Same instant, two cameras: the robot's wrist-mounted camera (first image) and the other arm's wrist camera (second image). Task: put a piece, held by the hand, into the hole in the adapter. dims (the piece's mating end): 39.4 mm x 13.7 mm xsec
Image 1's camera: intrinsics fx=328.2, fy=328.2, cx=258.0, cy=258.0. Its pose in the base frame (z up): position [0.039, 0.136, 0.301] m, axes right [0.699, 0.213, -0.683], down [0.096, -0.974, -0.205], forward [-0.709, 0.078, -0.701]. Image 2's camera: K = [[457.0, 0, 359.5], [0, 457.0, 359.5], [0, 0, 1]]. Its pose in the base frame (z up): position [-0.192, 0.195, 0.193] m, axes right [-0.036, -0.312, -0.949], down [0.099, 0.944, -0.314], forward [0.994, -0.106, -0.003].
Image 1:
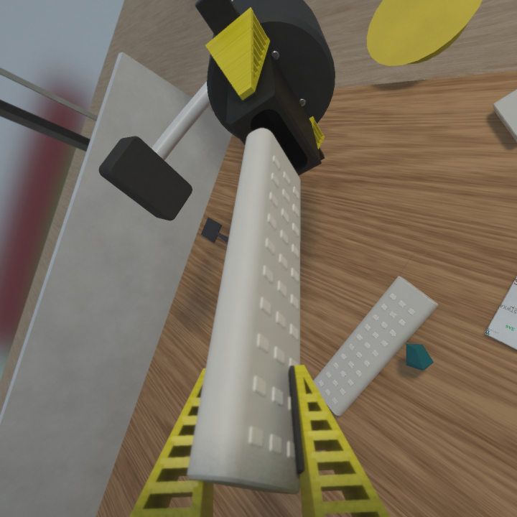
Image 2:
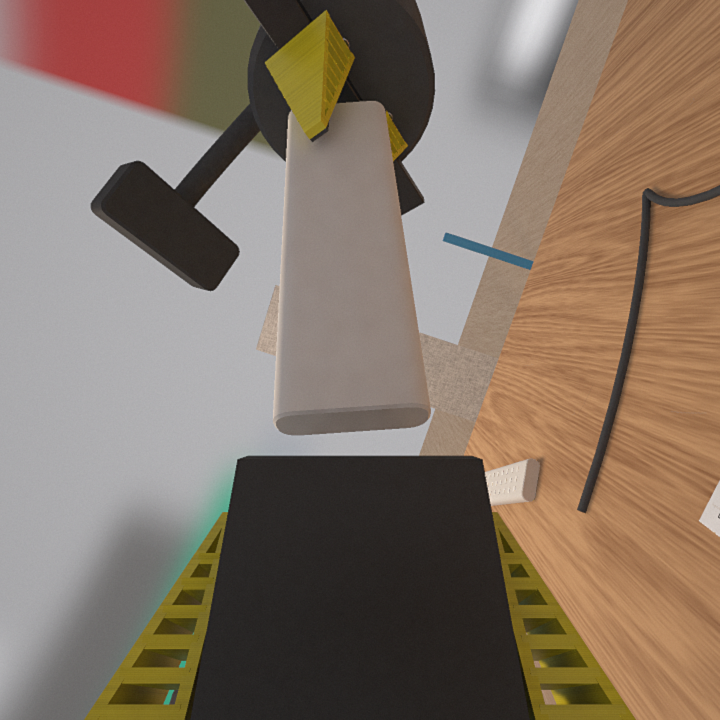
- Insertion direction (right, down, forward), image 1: [-0.03, -0.79, 0.61]
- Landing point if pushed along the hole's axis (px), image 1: [272, 144]

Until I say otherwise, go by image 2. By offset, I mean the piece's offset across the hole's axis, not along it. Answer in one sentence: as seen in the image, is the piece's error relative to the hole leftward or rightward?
Its error is leftward.

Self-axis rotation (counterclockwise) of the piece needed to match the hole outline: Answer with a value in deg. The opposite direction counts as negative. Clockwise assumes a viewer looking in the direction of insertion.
+3
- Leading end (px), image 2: [352, 422]
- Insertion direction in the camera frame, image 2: [0.00, 0.79, -0.62]
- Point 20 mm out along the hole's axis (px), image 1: [283, 167]
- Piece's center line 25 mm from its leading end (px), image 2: [348, 340]
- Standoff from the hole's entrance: 14.8 mm

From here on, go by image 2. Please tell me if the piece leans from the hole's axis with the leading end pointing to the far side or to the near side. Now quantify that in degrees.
6° to the far side

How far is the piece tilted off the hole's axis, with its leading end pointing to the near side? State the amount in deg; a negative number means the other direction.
-6
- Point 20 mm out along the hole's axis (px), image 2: [360, 411]
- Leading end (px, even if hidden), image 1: [274, 161]

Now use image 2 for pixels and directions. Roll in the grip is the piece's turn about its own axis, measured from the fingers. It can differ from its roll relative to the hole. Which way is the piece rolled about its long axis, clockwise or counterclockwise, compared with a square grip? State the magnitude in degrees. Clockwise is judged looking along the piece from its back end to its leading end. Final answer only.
31° counterclockwise
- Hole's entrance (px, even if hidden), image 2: [360, 484]
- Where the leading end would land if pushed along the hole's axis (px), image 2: [351, 478]

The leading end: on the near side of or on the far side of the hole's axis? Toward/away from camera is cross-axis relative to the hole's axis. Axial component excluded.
Near side

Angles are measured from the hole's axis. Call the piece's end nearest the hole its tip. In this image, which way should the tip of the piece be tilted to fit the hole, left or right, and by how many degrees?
Left, 3 degrees
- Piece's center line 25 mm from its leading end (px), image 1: [272, 195]
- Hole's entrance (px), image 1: [280, 144]
